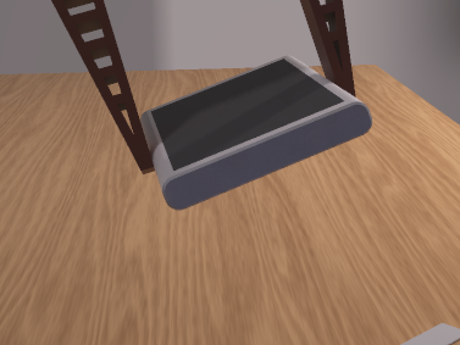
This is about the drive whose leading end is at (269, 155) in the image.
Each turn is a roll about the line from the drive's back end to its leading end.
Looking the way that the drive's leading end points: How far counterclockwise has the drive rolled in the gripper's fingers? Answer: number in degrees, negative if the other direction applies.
-5.4
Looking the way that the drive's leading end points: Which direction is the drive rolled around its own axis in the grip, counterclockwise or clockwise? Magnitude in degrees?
Clockwise, 5.4°
